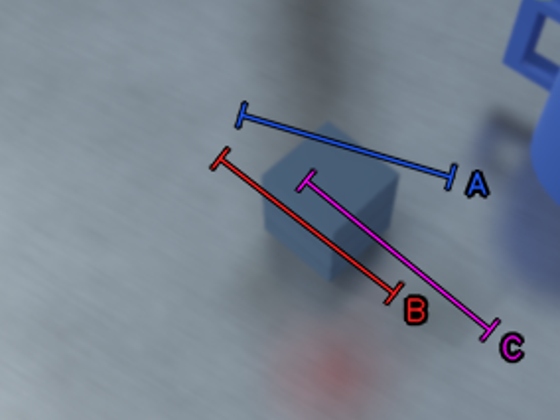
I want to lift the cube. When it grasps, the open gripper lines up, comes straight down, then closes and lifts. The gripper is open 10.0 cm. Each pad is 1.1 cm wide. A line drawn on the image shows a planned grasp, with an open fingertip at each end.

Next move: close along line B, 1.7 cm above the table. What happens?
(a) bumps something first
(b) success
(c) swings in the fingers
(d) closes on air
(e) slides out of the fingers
b
